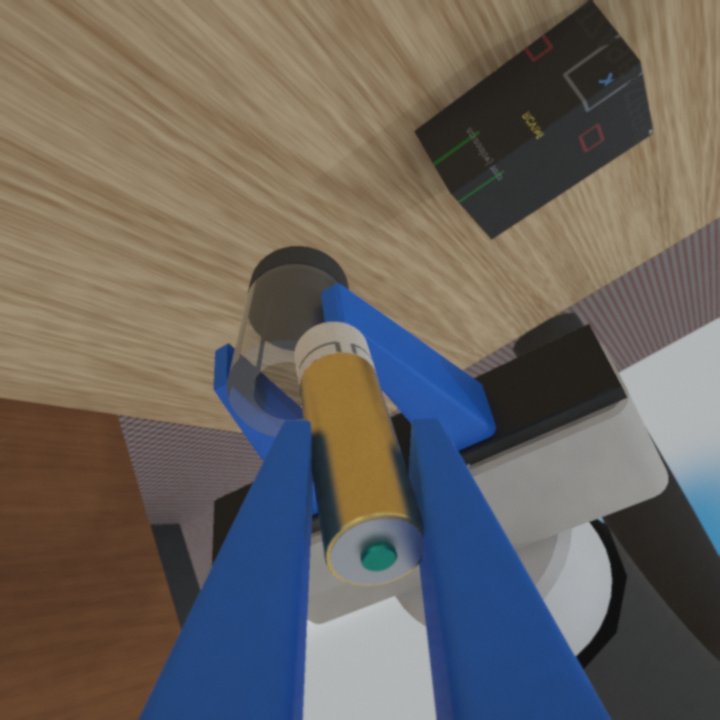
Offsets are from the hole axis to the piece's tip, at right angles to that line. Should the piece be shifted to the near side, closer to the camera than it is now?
No
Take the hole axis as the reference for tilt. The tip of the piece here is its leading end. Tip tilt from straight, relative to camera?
2° away from the camera.
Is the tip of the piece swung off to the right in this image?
No.
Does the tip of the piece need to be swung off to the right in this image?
Yes.
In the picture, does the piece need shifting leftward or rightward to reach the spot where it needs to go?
It needs shifting leftward.
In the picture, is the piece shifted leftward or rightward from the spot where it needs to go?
It's shifted rightward.
